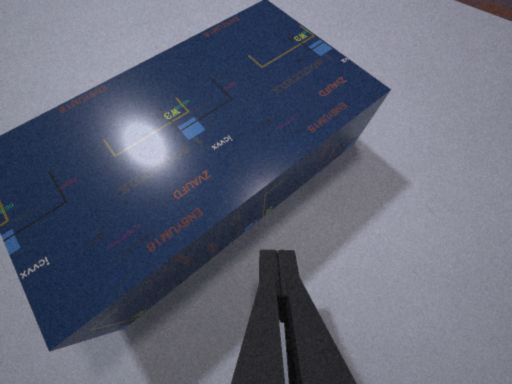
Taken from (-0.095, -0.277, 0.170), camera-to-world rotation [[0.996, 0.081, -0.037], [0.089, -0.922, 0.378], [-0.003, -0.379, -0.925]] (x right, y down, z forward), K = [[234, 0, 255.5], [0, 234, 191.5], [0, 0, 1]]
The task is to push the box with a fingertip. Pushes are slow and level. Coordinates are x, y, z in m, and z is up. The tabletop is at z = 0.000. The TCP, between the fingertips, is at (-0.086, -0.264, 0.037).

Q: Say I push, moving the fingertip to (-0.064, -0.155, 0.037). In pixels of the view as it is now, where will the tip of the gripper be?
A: (315, 109)

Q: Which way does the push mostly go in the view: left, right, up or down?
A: up

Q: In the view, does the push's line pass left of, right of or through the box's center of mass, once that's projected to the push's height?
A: Right of it

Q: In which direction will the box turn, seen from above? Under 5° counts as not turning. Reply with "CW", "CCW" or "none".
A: CCW
